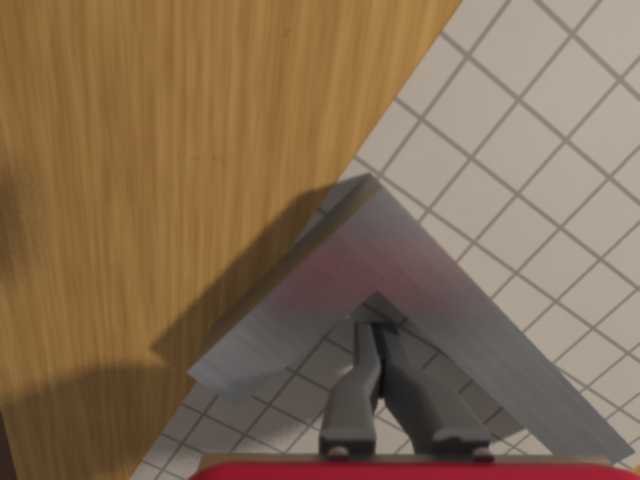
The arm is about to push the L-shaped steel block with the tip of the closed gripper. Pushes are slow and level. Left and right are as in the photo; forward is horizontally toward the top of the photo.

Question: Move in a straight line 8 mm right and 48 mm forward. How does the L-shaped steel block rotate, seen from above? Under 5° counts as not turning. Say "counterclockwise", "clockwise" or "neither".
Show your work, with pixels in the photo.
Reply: The push goes from (372, 342) to (403, 229).
In the photo, it goes mostly up.
The center of mass is at (419, 327). Projected to the push's height, it's at (414, 317).
The push's line passes left of the center of mass.
Pushing up, left of the center of mass, turns it clockwise.
Answer: clockwise

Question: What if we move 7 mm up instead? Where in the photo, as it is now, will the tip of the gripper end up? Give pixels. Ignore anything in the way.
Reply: (375, 352)

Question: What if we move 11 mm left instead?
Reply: (346, 342)
